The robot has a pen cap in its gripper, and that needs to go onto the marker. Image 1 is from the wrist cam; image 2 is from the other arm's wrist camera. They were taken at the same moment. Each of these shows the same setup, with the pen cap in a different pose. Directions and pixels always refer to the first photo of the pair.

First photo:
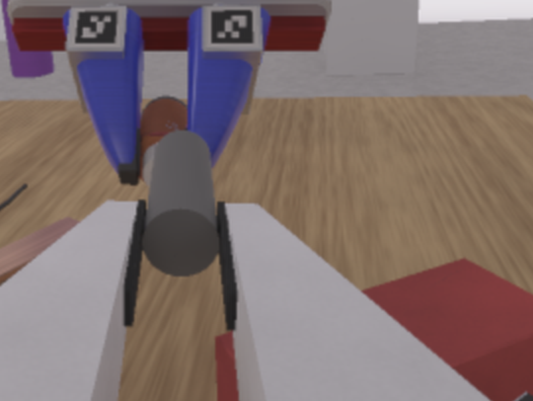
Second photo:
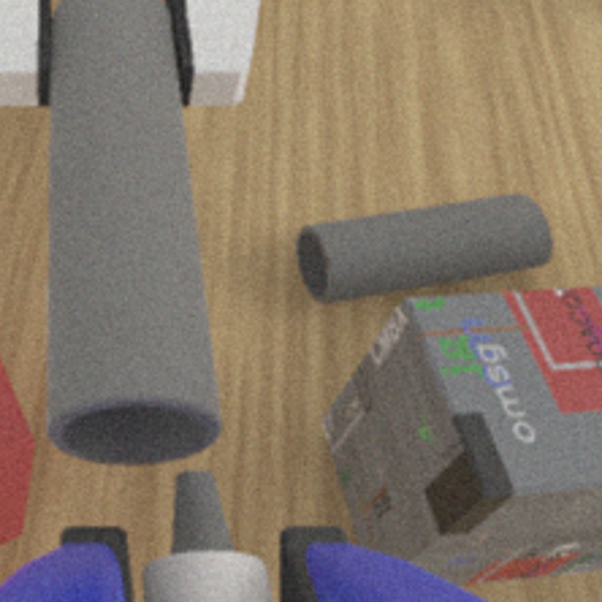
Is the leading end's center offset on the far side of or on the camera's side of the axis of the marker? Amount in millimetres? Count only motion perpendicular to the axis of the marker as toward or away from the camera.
camera's side, 8.8 mm
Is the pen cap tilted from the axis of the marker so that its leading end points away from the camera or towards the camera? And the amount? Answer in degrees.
0°
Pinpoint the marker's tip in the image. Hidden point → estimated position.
[159, 184]

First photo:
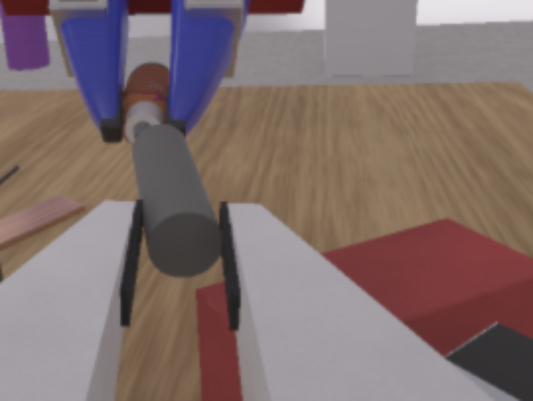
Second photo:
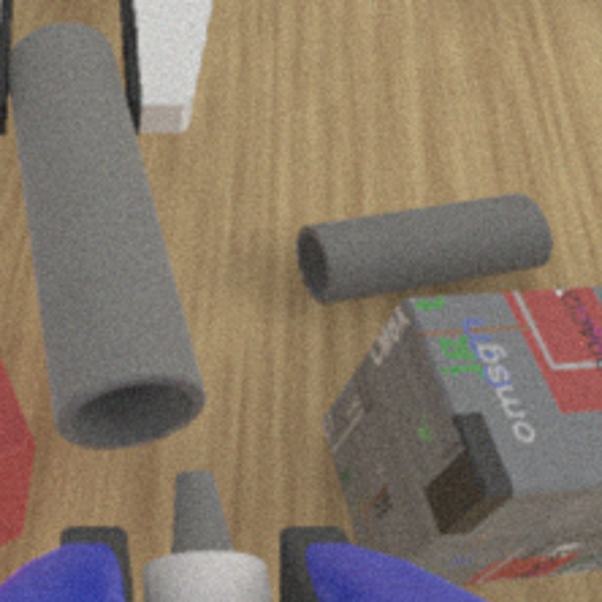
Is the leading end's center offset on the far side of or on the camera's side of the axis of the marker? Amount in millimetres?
far side, 0.3 mm
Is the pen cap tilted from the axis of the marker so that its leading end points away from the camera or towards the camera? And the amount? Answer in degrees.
towards, 2°
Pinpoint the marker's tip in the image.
[141, 138]

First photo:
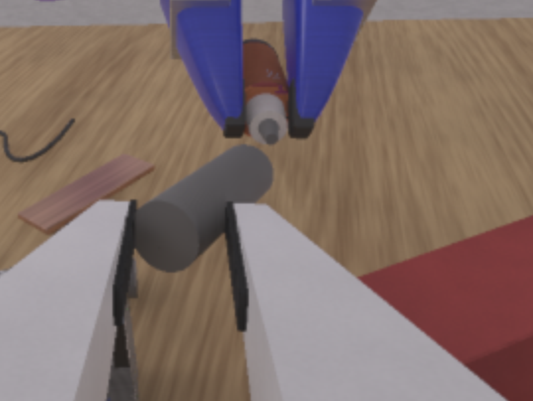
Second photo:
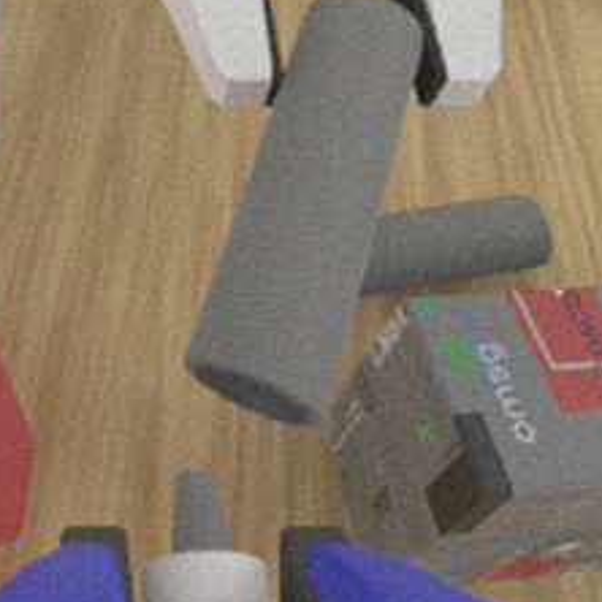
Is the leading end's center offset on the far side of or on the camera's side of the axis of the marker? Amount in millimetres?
far side, 3.0 mm
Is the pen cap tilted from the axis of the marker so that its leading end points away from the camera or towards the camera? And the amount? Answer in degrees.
away, 19°
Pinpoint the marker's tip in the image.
[271, 139]
